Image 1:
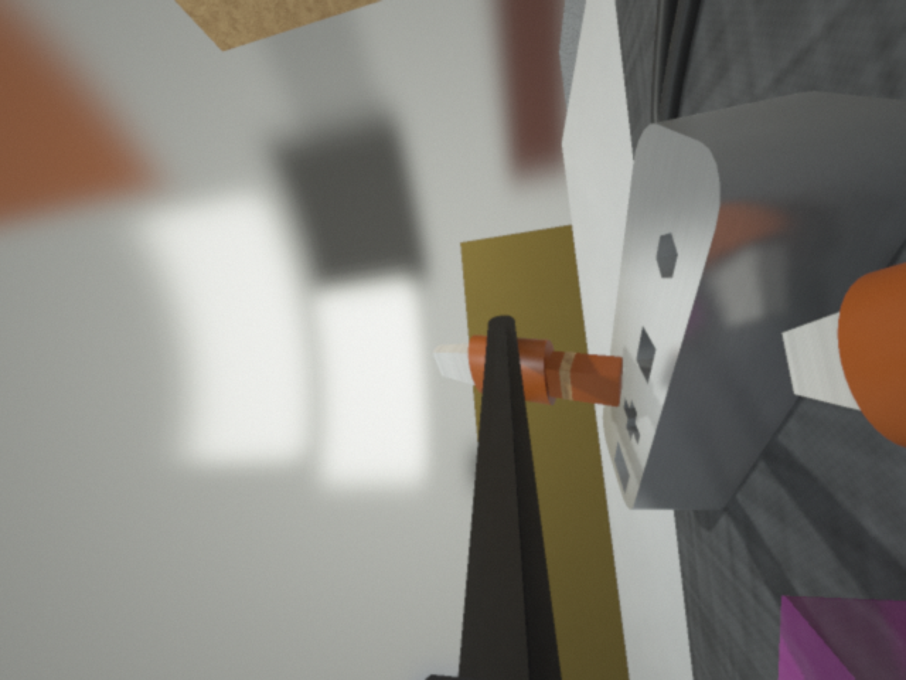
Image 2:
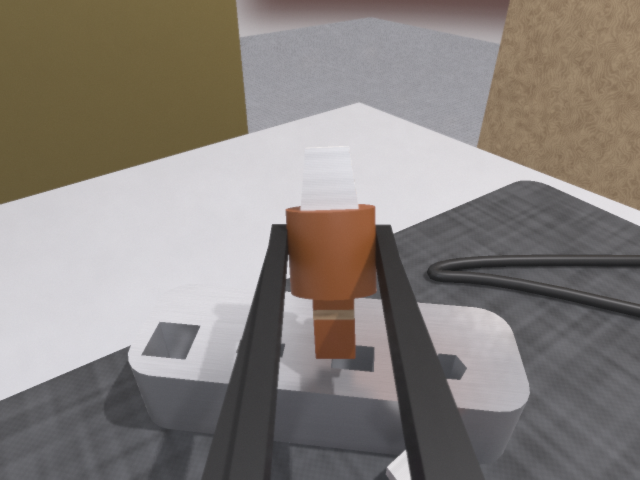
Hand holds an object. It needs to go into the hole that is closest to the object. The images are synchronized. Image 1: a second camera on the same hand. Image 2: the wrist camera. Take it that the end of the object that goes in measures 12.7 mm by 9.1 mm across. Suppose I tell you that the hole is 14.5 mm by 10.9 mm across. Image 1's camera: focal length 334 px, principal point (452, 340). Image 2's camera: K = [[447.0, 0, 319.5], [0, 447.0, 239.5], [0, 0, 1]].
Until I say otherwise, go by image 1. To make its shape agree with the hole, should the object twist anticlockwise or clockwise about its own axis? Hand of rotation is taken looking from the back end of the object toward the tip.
Clockwise

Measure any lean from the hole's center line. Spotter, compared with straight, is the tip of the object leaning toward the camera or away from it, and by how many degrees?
Toward the camera, 19°

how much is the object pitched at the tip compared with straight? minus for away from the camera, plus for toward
+19°

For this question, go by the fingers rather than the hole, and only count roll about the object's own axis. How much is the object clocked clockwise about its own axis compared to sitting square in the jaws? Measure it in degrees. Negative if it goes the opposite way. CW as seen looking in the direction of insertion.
5

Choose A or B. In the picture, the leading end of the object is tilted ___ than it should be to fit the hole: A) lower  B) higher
A

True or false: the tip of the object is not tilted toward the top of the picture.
True

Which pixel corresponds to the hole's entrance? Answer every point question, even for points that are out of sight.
(645, 354)

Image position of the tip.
(621, 382)

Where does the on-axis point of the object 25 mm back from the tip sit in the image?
(539, 372)

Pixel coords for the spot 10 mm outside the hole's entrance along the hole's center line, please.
(609, 358)

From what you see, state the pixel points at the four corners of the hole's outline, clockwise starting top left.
(642, 324), (656, 349), (647, 384), (635, 359)

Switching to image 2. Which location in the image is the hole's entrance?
(353, 357)

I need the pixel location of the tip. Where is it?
(336, 352)

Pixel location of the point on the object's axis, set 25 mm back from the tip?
(333, 279)

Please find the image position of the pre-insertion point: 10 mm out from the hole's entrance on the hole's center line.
(354, 337)

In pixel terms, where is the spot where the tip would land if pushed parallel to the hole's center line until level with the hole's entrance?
(335, 367)

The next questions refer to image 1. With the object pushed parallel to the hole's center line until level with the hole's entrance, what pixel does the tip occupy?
(648, 380)

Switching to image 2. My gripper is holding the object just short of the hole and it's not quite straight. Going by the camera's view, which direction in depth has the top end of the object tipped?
Away from the camera
